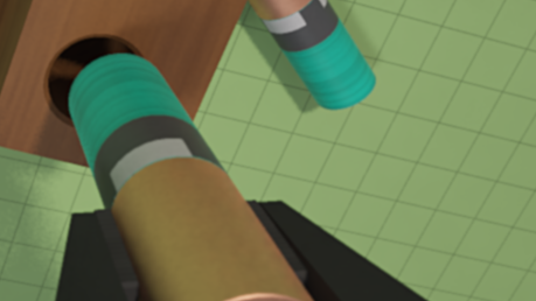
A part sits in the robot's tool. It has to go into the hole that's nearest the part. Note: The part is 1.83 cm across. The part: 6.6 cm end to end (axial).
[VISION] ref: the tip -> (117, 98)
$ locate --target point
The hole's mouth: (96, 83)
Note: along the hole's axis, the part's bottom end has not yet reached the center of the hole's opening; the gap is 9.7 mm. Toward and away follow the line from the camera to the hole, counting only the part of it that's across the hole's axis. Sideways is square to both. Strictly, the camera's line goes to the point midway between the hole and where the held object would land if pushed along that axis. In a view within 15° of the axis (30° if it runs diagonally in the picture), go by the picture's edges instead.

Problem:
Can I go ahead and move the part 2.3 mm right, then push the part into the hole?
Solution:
Not yet. That move goes the wrong way. Shift the part 2.3 mm left. Then push it straight in.
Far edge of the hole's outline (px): (114, 121)
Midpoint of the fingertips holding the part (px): (173, 222)
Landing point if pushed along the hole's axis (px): (106, 76)
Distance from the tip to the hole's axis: 2.4 mm
